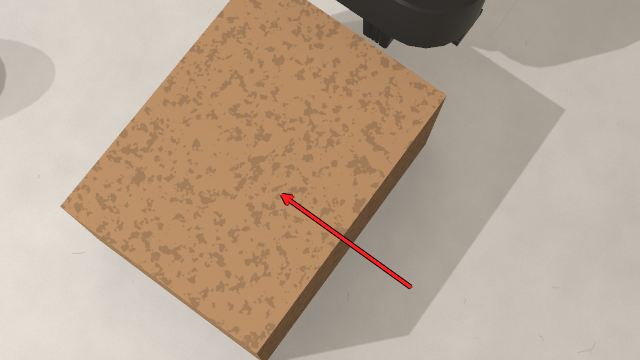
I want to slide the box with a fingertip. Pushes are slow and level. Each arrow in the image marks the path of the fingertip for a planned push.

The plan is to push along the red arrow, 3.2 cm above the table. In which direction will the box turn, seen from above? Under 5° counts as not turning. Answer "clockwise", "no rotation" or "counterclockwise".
no rotation
